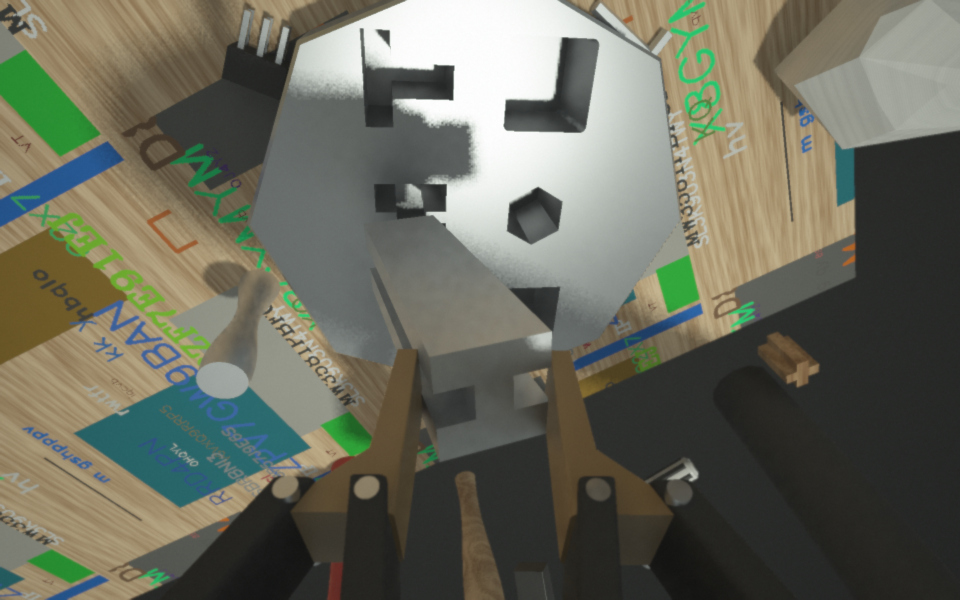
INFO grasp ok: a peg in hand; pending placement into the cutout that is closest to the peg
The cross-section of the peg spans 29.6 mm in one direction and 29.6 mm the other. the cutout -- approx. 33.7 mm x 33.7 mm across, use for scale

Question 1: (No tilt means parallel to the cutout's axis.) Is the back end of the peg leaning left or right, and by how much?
Right, 10°
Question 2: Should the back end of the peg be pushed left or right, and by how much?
Left, 10°
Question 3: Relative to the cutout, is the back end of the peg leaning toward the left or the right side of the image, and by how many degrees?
Toward the right side, 10 degrees
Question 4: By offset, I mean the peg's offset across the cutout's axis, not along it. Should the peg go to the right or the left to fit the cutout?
It should go to the right.
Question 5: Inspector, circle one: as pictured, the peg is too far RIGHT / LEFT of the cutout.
Left
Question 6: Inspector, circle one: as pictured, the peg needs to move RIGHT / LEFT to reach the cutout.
Right
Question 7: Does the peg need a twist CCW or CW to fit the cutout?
It needs a 4° twist CW.
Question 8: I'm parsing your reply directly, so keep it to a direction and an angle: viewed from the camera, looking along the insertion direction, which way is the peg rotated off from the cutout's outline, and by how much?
counterclockwise 4°
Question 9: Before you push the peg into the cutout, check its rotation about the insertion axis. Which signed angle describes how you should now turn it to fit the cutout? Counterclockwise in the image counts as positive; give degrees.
-4°
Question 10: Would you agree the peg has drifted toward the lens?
No
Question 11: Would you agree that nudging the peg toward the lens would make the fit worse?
No
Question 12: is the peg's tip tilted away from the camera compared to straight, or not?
yes
